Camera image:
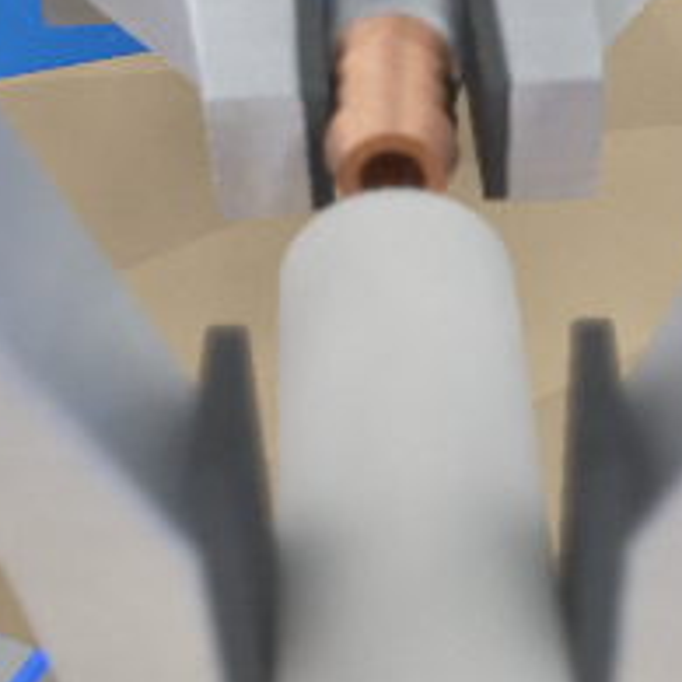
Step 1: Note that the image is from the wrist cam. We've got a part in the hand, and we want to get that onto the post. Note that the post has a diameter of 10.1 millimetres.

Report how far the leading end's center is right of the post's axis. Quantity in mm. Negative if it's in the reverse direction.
0.4
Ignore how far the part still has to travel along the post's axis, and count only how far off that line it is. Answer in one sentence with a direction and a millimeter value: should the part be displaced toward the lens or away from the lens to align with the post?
It should be displaced 3.1 mm away from the lens.
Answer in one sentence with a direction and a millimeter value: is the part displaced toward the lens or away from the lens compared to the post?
It is displaced 3.1 mm toward the lens.
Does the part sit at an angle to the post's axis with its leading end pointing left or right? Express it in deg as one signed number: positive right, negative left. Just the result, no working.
-2.7
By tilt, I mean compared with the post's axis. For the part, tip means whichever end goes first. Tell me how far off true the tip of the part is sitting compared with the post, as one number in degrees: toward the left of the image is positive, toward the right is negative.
2.7°
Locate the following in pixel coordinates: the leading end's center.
[396, 286]
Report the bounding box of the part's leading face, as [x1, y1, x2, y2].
[279, 187, 511, 375]
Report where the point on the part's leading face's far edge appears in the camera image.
[395, 375]
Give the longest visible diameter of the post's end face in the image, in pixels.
107 px
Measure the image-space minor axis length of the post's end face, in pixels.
91 px
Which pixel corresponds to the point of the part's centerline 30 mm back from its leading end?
[420, 640]
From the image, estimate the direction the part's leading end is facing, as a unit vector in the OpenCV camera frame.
[-0.07, -0.75, 0.65]
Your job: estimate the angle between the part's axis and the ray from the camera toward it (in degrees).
37.8°
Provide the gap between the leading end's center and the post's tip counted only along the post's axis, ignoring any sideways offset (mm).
16.6 mm
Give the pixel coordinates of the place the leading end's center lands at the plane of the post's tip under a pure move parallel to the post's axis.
[397, 142]
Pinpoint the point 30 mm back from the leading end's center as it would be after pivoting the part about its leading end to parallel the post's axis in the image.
[393, 640]
